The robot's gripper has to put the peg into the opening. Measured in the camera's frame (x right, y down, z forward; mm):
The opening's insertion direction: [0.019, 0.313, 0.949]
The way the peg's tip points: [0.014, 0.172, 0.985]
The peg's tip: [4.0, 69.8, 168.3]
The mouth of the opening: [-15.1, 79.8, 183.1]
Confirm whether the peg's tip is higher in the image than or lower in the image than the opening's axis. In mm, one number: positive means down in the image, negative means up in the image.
-5
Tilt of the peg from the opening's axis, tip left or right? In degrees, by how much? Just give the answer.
0°
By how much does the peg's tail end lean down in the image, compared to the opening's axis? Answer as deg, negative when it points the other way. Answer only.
8
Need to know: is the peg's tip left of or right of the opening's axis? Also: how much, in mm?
right, 19 mm
